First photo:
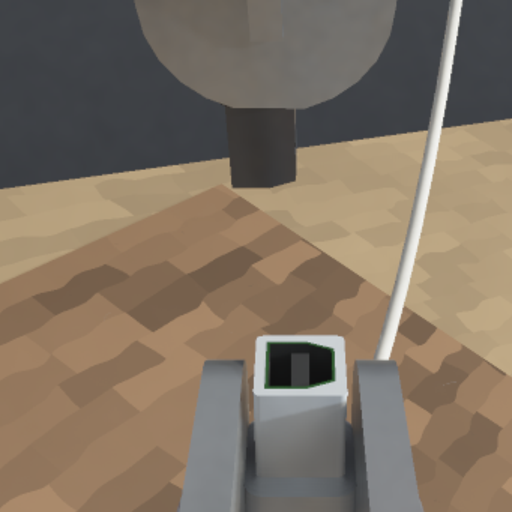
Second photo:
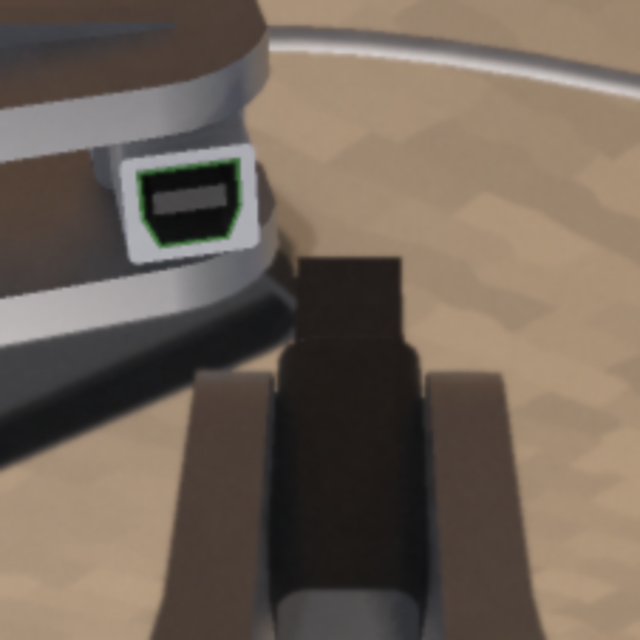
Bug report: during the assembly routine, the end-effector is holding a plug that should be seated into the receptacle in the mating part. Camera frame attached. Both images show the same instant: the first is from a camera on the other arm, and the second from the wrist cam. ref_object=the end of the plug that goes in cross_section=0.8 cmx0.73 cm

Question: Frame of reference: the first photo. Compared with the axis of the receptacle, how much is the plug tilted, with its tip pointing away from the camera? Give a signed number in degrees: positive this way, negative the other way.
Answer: 13
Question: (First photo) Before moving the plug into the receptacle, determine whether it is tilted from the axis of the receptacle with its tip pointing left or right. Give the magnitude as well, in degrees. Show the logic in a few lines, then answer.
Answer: Tip at (265, 167)
10 mm back along its center line: (261, 96)
If it were straight, that would be at (263, 86)
The difference has a component of 1.8 px left
At about 9.05 px/mm, that's 1.8 / 9.05 = 0.2 mm
Its tail end leans asin(0.2 / 10) = 1° that way, so its tip points right
Final answer: Right, 1°
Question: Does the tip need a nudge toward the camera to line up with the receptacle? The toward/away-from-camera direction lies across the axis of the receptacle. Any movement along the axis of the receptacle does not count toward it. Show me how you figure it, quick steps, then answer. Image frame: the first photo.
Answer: The first photo: tip at (265, 167), receptacle at (300, 364)
The second photo: tip at (349, 293), receptacle at (191, 204)
Let g be the gap along the axis, d the offset away from the first photo's camera, and s the offset to the right in the first photo
s ≈ -3.9 mm
In the first photo it looks 23.0 mm out along the axis: 0.79 g + 0.62 d + 0.01 s = 23.0
In the second photo it looks 10.0 mm across the axis (right is positive): 0.99 d - 0.14 s = 10.0
Solving: g = 21.7 mm, d = 9.5 mm
Final answer: Yes
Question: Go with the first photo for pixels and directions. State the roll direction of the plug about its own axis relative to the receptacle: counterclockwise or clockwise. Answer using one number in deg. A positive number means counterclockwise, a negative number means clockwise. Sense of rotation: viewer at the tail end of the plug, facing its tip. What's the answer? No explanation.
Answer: -1
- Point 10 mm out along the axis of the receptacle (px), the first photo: (300, 296)
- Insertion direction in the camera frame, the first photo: [0.00, 0.83, 0.55]
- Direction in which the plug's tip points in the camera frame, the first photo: [0.02, 0.69, 0.72]
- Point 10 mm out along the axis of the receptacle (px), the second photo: (209, 268)
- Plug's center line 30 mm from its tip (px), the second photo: (348, 559)
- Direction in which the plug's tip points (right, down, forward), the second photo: [-0.01, -0.54, 0.84]
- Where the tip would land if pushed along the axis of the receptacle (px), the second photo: (295, 150)
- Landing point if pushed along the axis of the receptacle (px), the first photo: (268, 318)
